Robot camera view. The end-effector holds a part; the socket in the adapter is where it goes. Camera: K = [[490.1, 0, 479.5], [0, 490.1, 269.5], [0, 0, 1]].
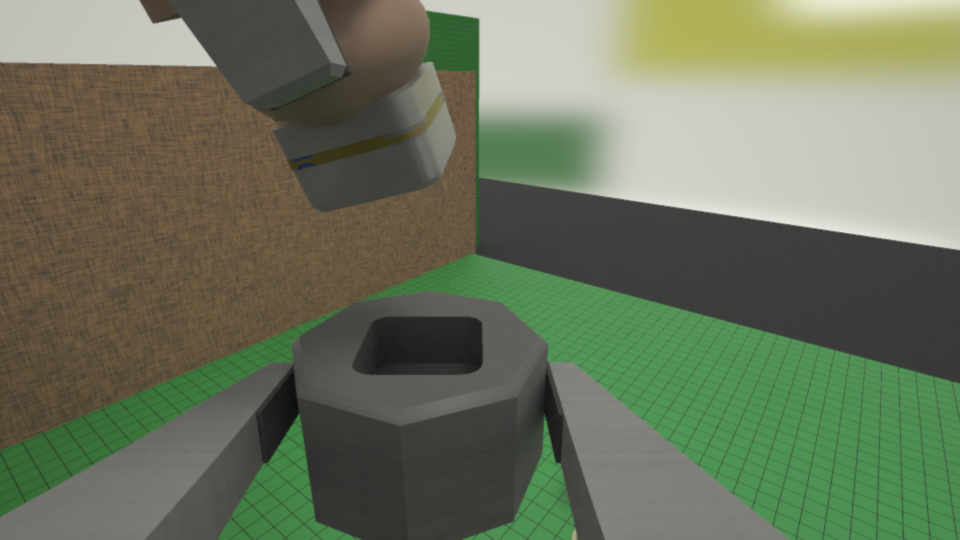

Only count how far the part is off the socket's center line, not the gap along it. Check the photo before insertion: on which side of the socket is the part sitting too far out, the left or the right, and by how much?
The left, 6 mm
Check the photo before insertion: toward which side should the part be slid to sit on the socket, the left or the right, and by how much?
The right, 6 mm
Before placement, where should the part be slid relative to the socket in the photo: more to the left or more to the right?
It should be slid more to the right.
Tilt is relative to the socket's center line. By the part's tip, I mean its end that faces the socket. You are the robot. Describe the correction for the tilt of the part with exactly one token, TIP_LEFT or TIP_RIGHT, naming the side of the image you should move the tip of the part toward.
TIP_LEFT
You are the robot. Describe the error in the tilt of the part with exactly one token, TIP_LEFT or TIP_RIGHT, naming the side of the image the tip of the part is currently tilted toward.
TIP_RIGHT
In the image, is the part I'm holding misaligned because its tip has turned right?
Yes
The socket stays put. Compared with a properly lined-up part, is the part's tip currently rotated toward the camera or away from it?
The tip is rotated 9° away from the camera.
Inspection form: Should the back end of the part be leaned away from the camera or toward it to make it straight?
The back end should be leaned 9° away from the camera.
